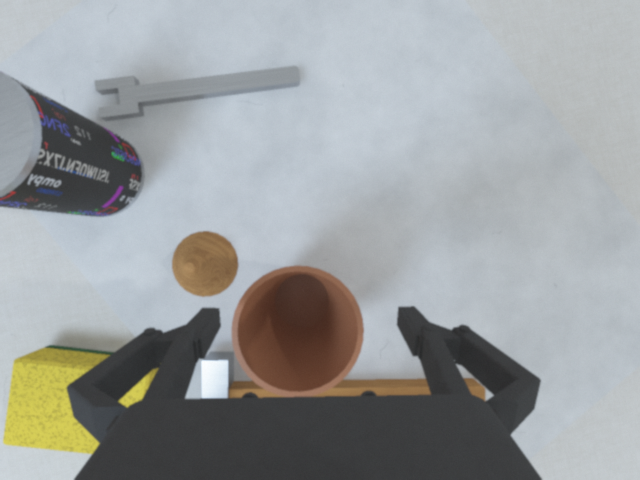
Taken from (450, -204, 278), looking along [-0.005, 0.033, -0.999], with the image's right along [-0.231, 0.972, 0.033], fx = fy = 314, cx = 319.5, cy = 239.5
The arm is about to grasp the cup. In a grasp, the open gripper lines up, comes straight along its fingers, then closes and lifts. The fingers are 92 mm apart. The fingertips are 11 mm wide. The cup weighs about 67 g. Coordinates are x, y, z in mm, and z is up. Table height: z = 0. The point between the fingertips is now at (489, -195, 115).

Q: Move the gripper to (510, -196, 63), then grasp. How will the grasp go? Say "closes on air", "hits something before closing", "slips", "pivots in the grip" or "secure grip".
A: secure grip

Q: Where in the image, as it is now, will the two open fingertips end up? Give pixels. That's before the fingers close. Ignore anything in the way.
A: (233, 327) and (368, 326)
